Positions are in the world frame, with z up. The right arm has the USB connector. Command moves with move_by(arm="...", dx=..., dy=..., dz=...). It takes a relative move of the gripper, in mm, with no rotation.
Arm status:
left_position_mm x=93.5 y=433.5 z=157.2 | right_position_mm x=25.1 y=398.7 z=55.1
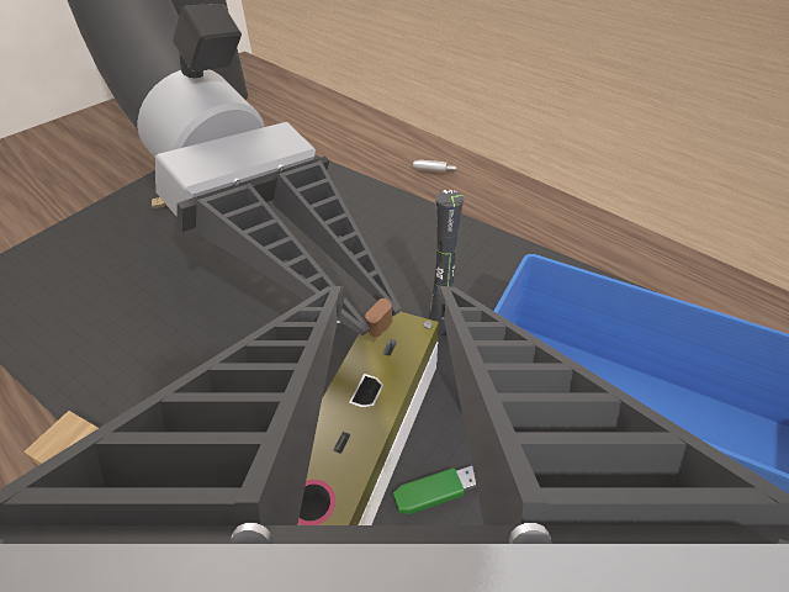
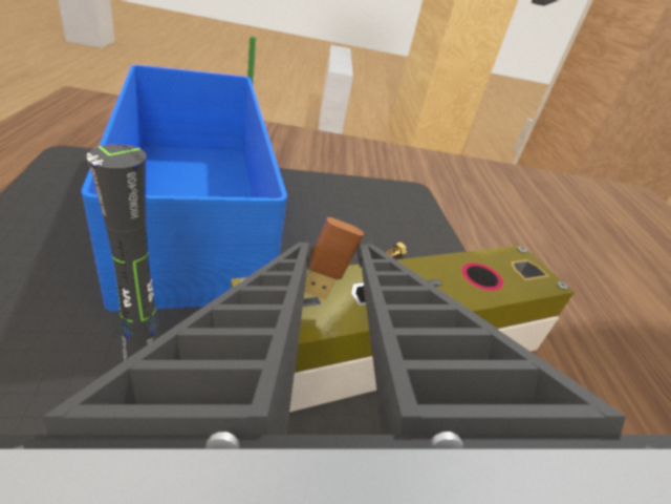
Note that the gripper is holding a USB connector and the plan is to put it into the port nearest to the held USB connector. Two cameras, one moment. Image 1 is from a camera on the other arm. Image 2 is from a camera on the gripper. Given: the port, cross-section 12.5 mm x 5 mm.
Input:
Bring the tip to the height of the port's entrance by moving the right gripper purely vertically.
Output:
move_by(arm="right", dx=0.0, dy=0.0, dz=-11.4)
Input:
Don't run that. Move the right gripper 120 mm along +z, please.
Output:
move_by(arm="right", dx=0.0, dy=0.0, dz=120.0)
